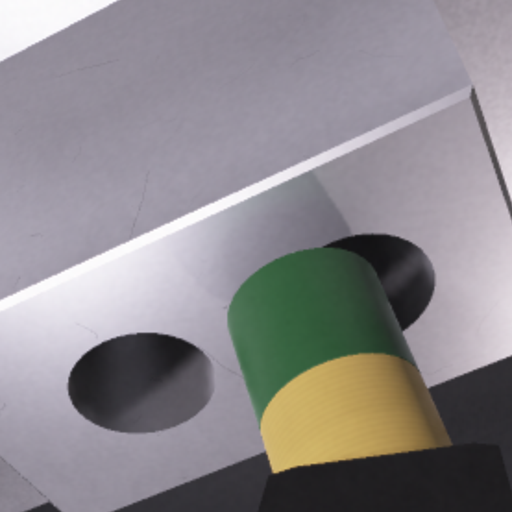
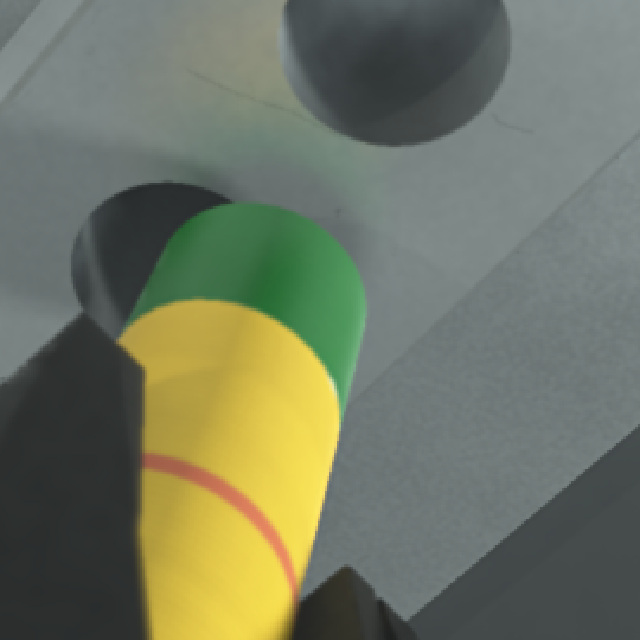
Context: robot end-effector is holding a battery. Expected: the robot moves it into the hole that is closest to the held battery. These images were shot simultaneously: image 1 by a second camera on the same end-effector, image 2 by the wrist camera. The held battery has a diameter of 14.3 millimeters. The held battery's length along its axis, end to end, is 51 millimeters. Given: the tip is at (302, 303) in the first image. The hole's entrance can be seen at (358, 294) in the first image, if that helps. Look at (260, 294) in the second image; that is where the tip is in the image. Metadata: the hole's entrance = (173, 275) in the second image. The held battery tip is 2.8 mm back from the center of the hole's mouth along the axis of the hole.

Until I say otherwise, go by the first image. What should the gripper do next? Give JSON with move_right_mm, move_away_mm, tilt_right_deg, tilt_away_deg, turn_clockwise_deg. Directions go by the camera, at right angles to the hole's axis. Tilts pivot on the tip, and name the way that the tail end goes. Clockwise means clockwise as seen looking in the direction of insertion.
{"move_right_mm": 5.2, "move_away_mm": 3.6, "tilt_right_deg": -5, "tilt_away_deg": -5, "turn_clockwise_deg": 0}

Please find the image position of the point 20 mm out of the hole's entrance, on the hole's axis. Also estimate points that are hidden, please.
(406, 459)

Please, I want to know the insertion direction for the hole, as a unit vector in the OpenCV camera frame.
[-0.13, -0.76, 0.63]

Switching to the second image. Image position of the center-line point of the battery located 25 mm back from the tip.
(167, 545)

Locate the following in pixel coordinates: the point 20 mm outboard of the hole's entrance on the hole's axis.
(130, 457)

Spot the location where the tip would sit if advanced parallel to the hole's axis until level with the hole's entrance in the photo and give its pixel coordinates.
(263, 272)

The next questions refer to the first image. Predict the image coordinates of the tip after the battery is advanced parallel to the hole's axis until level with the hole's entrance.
(297, 282)
